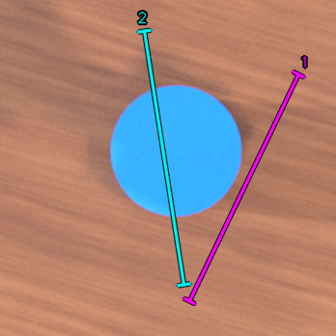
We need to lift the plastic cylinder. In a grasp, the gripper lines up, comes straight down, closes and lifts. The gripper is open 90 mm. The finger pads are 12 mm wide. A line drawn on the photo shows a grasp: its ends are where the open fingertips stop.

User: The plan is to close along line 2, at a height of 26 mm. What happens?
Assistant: It's held firmly, and lifts cleanly.
